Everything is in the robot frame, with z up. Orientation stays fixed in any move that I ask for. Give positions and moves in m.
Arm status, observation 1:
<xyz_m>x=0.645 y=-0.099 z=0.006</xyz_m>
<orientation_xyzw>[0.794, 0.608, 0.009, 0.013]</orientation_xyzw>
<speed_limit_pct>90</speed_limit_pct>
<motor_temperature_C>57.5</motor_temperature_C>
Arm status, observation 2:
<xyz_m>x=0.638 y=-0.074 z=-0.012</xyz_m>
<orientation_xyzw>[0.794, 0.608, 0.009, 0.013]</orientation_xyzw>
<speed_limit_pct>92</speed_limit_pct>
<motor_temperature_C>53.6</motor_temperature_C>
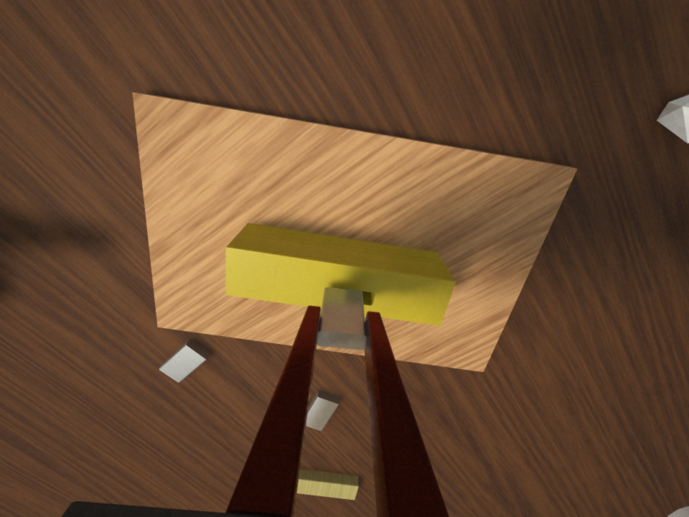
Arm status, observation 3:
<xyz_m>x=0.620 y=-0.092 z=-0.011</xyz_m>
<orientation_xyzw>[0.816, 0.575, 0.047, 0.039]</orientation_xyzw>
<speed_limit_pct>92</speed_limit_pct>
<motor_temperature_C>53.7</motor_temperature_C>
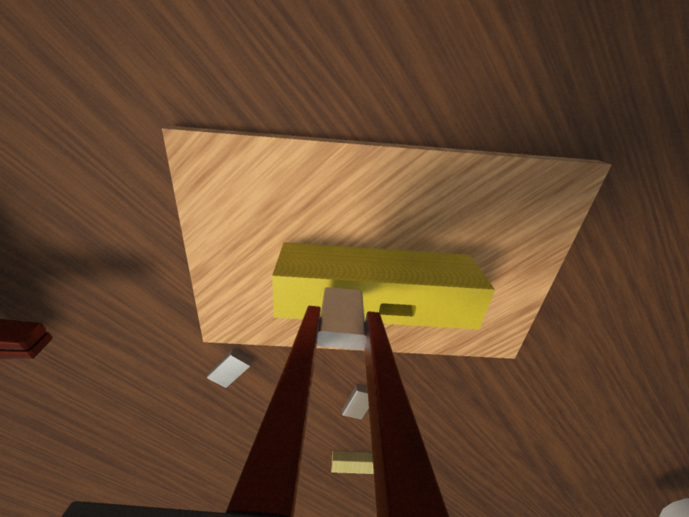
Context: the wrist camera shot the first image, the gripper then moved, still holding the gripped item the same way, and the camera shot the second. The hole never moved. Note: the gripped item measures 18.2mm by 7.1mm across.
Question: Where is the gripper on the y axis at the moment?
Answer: -0.092
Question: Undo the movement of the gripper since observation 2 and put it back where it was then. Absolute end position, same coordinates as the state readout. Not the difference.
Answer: x=0.638 y=-0.074 z=-0.012
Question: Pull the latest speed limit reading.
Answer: 92%
